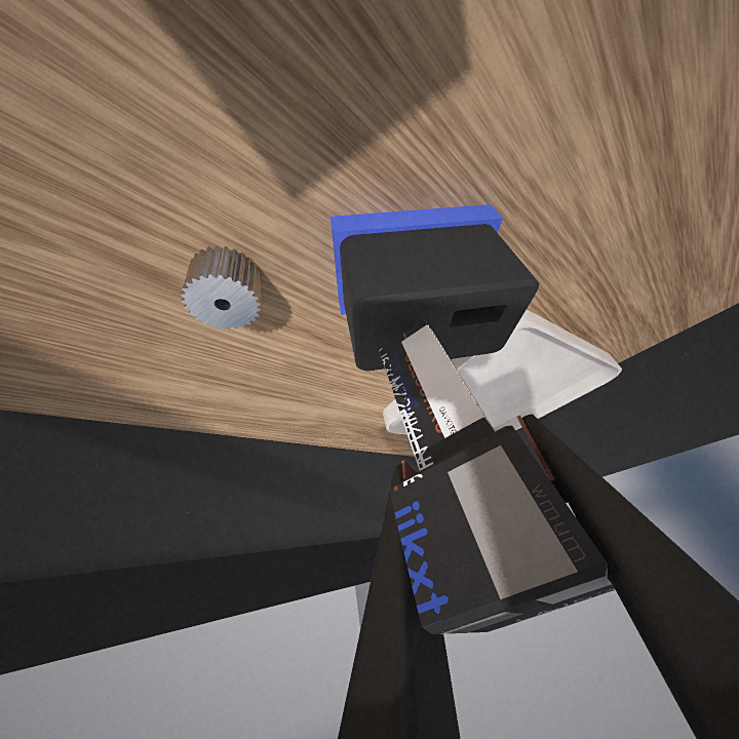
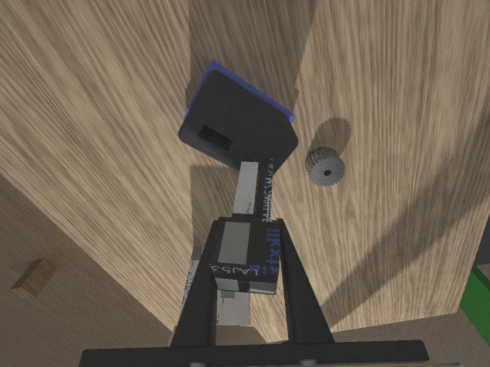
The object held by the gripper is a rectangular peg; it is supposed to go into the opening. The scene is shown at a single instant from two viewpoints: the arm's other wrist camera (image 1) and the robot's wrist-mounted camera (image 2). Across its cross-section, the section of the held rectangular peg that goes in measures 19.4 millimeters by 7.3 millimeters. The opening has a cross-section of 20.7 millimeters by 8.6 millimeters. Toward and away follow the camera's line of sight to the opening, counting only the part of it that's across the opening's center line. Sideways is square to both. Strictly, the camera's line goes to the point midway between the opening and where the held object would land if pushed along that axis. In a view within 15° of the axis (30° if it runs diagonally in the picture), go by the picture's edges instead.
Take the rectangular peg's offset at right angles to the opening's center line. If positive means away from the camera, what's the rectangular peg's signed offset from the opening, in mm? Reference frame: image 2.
+13.1 mm
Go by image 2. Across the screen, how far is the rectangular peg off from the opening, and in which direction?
26.5 mm to the right
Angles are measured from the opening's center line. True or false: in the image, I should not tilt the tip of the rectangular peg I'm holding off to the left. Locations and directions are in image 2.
False
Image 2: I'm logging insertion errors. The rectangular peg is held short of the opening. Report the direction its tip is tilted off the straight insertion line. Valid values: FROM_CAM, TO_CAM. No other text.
TO_CAM
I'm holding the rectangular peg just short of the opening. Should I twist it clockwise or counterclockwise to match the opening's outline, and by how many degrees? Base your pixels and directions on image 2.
Clockwise, 34 degrees.
